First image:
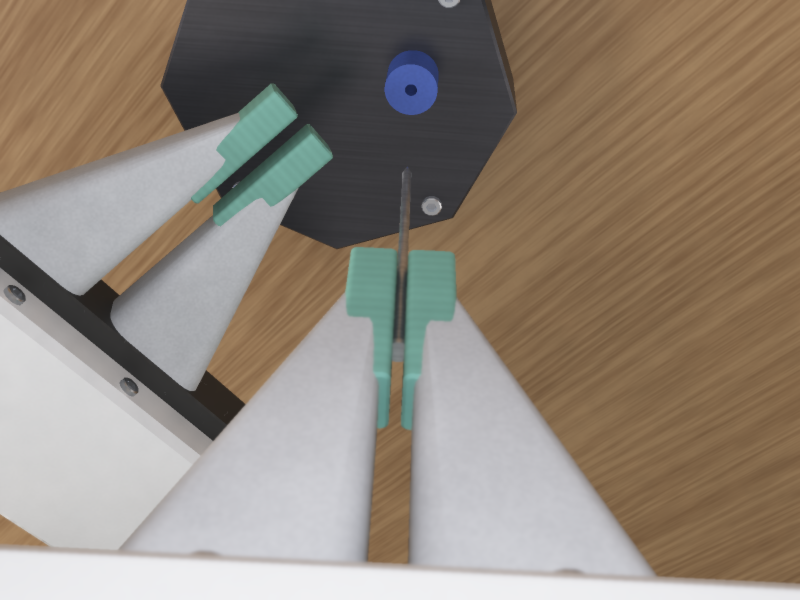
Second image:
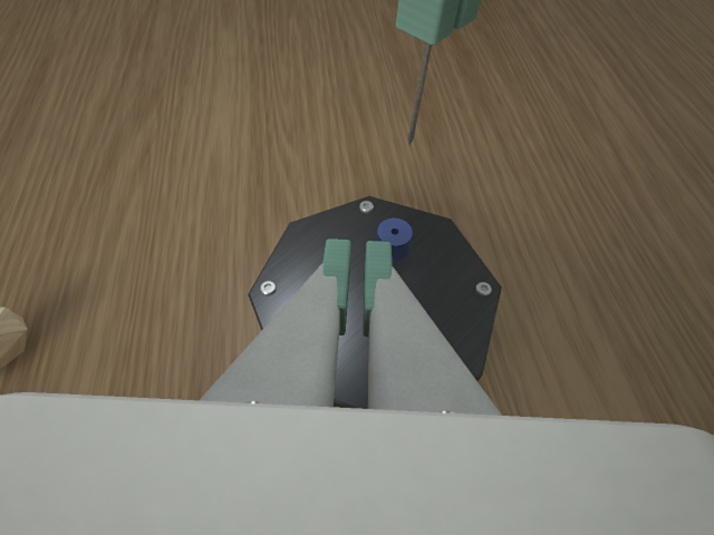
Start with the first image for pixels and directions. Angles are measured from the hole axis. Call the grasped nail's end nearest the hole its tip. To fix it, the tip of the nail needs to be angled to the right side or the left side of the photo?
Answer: It needs to be angled to the right side.
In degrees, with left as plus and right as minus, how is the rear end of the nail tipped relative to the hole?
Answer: -2°
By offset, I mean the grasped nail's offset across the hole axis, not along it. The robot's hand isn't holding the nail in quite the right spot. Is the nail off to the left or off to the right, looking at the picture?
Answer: It's off to the right.
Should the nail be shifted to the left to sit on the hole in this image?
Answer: Yes
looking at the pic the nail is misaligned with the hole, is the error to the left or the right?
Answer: to the right
